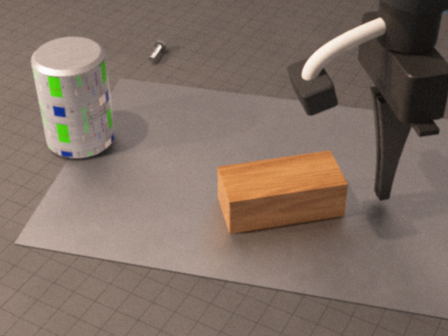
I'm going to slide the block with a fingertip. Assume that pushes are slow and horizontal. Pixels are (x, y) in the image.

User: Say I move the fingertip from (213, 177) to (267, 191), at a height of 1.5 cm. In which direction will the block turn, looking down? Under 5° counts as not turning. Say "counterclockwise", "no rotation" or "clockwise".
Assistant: counterclockwise
